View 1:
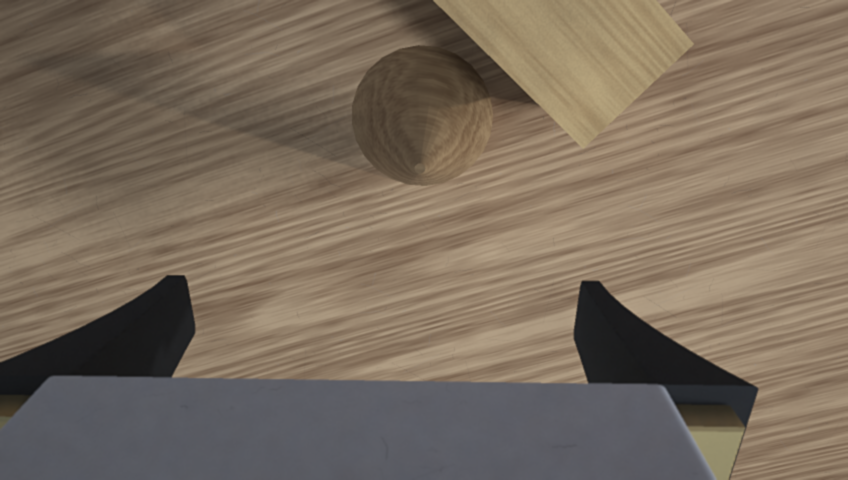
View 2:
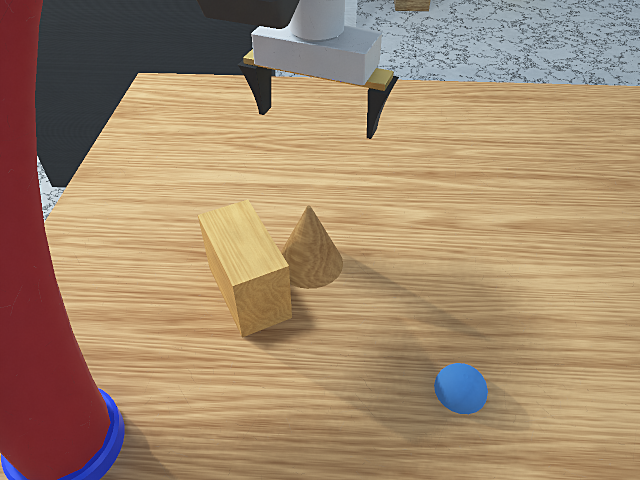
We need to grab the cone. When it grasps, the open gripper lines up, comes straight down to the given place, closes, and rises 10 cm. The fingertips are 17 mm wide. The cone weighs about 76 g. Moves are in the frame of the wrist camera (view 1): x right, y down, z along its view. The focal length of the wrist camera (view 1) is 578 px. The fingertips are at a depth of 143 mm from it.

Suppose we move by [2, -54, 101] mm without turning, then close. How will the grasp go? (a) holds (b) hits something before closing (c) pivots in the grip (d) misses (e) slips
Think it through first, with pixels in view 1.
Open fingertips: [291, 148] and [517, 151]
Their height above the table: 66 mm
Way in: clear.
The fingers overlap it by 17 mm from their tips.
Width at the pads: 17 mm
Once gripped, the pads press on it about 25° from head-on.
Weight: about 76 g
Center of mass: [421, 129], 1 mm horizontally from the middle of where it's gripped
The pads can hold that.
Answer: a
